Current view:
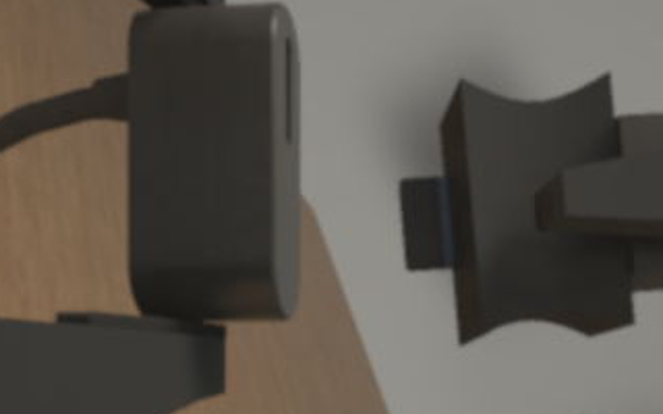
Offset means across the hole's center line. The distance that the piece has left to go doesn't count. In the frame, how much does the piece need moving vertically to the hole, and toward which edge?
15 mm, toward the top edge
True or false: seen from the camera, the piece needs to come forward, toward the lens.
True
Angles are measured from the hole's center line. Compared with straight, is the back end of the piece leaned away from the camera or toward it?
Away from the camera
